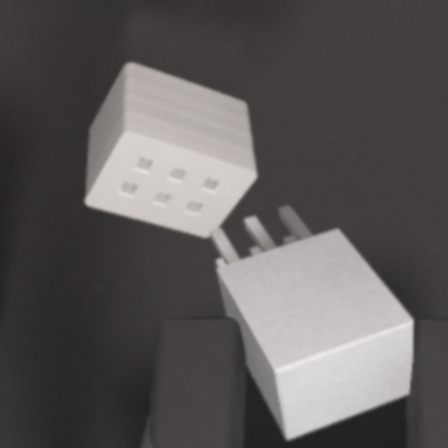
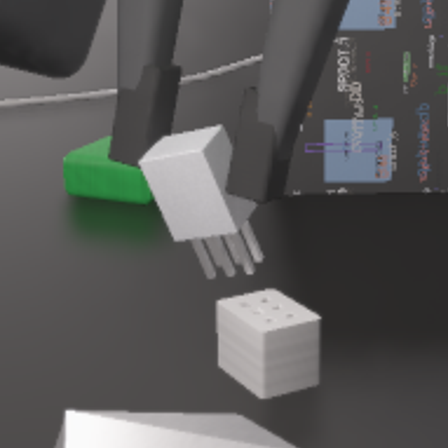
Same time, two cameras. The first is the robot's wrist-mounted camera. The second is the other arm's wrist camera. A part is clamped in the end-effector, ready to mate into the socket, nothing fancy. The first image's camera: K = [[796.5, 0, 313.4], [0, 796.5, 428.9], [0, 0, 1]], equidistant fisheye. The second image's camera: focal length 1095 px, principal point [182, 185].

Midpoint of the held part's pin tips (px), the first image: [253, 237]
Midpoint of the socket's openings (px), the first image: [170, 188]
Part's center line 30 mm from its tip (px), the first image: [341, 370]
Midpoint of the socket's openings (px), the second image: [267, 309]
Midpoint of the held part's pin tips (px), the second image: [235, 268]
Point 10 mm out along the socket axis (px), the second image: [267, 265]
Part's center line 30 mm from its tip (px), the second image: [184, 152]
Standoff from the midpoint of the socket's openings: 6 mm
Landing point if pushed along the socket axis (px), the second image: [236, 292]
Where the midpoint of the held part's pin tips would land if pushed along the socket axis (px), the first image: [249, 206]
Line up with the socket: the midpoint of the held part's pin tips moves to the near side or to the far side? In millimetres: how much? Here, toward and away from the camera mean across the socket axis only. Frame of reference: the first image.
Near side, 5 mm
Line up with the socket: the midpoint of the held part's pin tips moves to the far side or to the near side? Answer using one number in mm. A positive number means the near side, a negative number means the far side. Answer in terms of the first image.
5
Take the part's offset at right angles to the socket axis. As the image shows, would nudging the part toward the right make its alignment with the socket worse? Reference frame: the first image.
Yes
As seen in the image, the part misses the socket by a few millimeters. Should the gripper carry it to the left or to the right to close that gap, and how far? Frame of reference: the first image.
To the left, 11 mm
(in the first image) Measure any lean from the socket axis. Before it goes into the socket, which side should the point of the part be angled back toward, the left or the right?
It should be angled back toward the right.
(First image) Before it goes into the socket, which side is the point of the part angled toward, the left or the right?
It's angled toward the left.
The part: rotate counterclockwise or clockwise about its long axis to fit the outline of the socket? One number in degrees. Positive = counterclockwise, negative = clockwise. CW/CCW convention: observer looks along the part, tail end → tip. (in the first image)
-35
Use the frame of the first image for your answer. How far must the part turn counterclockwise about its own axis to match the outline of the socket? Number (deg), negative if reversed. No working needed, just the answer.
-35
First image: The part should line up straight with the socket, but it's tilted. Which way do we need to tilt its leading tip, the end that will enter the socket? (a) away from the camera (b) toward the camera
b
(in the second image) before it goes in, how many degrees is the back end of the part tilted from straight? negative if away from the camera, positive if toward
+8°
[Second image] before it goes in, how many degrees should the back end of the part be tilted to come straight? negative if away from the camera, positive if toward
-8°
